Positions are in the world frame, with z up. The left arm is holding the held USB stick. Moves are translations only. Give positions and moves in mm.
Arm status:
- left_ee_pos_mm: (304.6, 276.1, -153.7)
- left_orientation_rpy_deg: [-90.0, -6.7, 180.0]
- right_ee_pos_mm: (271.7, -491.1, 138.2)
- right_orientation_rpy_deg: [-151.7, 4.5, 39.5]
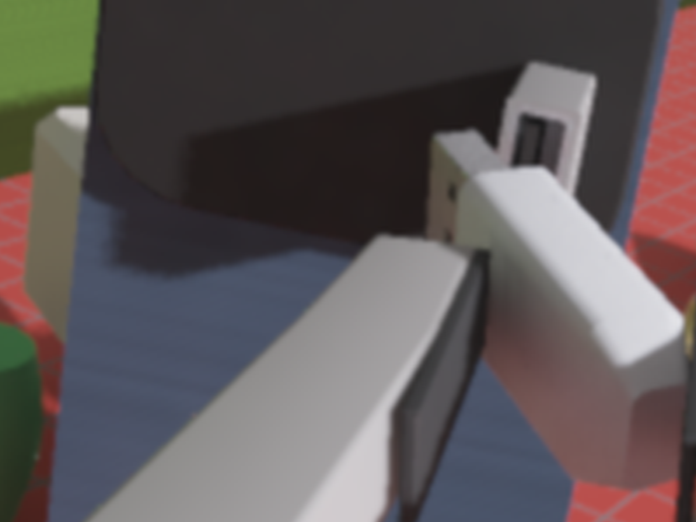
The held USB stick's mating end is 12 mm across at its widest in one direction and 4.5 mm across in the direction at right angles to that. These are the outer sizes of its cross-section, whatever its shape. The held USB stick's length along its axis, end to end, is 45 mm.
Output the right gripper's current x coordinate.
271.7 mm
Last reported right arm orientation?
[-151.7, 4.5, 39.5]
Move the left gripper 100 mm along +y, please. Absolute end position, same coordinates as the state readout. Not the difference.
(304.6, 376.1, -153.7)
